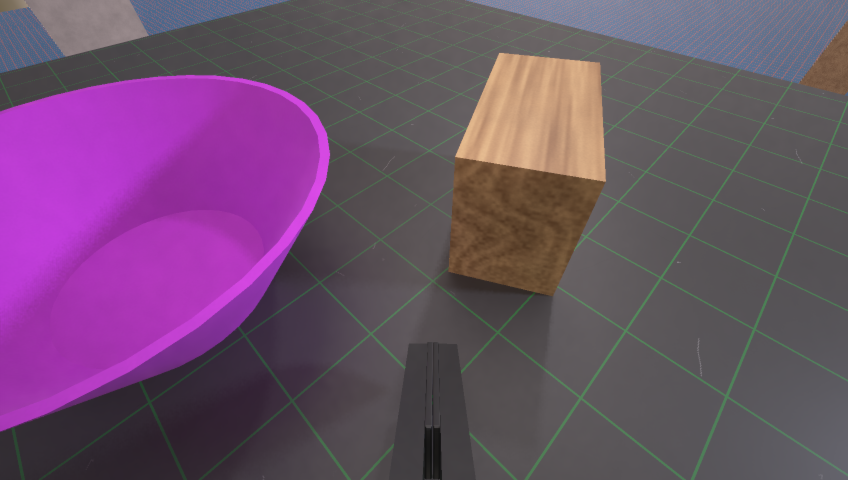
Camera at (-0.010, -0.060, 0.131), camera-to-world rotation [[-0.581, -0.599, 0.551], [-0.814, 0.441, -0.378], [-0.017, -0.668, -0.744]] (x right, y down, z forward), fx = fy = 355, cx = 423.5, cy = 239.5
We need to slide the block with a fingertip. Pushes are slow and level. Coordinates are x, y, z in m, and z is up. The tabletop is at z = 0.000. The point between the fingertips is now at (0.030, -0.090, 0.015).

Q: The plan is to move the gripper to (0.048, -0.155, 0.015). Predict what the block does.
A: It slides, and turns counterclockwise by about 10° (seen from above).

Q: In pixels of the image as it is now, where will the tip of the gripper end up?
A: (528, 241)

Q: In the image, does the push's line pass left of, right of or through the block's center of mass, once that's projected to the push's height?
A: Right of it
